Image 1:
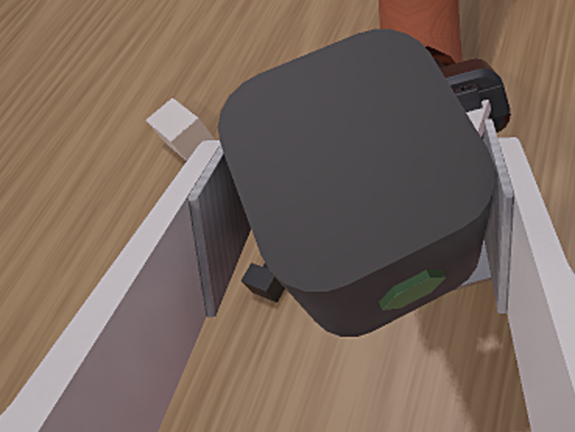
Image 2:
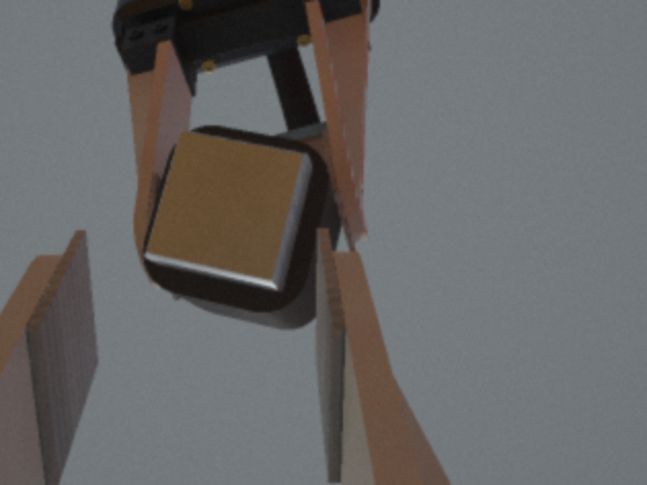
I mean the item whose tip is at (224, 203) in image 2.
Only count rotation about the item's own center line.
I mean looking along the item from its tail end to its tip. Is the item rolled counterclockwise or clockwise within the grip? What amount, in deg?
counterclockwise, 25 deg
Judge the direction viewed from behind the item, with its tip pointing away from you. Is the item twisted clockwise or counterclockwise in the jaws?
counterclockwise
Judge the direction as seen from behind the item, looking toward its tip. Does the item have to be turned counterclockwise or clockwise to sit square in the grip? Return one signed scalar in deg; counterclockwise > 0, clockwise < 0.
-25
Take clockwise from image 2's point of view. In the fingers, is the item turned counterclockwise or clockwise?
clockwise
